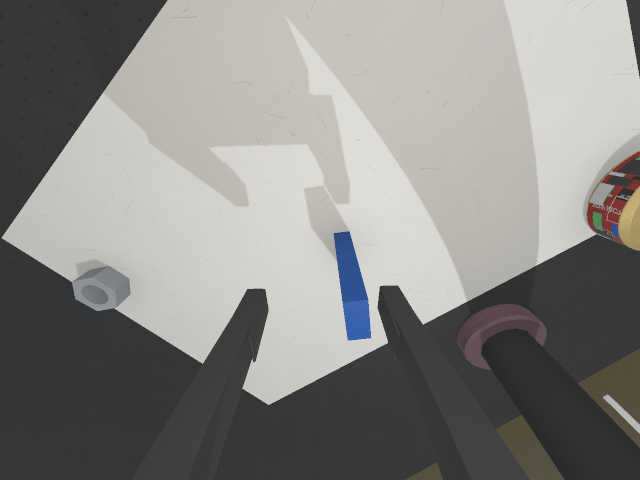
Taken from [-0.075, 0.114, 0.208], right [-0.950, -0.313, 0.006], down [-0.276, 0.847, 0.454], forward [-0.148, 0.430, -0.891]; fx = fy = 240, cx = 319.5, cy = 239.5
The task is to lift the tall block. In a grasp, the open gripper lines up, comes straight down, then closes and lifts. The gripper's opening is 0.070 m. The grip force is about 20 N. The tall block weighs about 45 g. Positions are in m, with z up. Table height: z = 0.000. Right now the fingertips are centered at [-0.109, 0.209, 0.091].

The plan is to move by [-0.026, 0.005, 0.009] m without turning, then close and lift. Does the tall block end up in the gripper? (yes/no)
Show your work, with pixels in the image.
Open fingertips: [304, 324] and [416, 322]
Their height above the table: 0.099 m
Way in: clear.
Between the pads: nothing. They close 0.002 m short of it.
Answer: no

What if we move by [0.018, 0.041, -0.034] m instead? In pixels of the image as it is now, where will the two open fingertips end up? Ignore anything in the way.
[242, 303] and [328, 301]

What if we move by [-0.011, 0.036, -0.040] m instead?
[279, 302] and [361, 300]

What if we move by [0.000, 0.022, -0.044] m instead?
[271, 283] and [355, 281]

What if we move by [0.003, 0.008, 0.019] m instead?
[252, 330] and [374, 327]
